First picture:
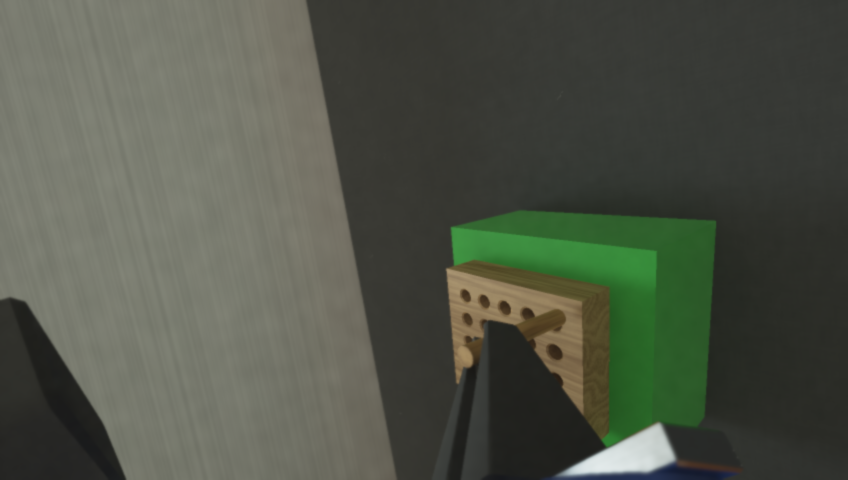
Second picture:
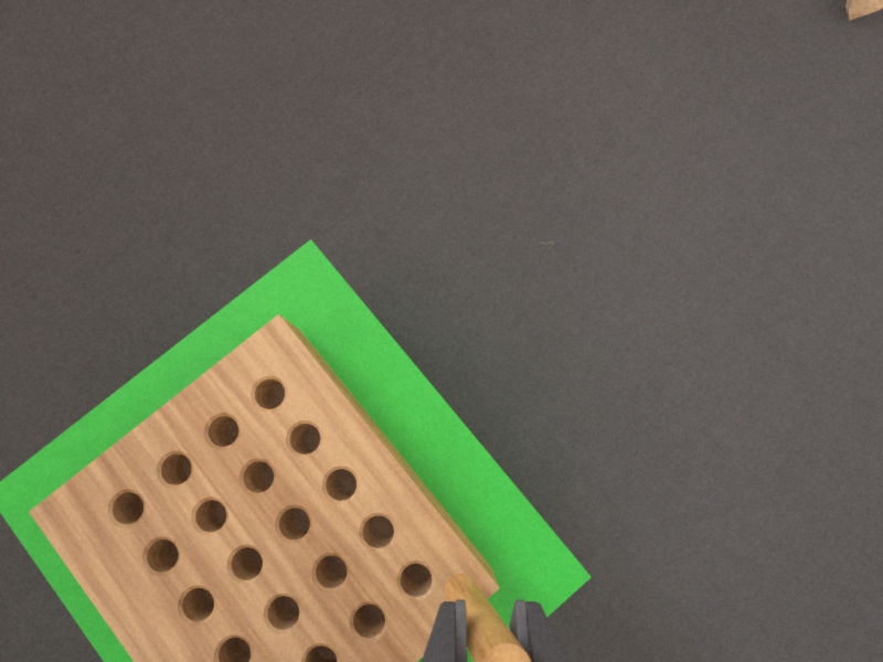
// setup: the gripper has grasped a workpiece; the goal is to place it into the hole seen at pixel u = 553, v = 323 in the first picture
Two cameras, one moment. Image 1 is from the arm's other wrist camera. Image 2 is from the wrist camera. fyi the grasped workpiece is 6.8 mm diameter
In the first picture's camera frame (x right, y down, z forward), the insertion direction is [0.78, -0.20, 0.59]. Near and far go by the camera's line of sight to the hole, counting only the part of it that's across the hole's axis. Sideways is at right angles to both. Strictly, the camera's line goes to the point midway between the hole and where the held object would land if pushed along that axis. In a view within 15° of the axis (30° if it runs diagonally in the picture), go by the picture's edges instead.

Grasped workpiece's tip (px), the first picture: (558, 317)
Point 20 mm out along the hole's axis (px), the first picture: (523, 340)
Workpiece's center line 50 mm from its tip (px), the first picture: (468, 355)
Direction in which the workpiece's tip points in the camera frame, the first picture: [0.78, -0.11, 0.62]
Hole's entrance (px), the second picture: (416, 580)
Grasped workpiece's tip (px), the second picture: (460, 590)
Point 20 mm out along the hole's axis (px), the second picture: (411, 605)
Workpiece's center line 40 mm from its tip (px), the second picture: (491, 645)
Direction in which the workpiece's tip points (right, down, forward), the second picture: [-0.08, 0.21, 0.98]
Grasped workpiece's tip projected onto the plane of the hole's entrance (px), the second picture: (459, 583)
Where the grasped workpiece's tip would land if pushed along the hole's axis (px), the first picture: (567, 312)

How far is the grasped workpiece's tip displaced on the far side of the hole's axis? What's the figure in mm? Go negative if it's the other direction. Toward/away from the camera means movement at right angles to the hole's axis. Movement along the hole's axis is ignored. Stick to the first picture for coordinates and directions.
-10

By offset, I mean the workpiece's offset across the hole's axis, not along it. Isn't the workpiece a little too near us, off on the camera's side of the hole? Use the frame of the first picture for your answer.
Yes

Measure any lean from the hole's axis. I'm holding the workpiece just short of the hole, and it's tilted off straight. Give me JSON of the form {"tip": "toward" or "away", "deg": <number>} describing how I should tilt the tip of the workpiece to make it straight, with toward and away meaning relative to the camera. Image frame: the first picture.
{"tip": "toward", "deg": 4}

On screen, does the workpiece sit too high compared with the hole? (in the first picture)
Yes

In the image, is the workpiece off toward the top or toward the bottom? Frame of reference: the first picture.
Top

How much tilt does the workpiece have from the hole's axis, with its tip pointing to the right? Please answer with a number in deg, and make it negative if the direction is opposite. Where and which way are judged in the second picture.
-5

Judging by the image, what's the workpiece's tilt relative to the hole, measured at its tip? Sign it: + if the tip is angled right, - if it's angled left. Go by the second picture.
-5°
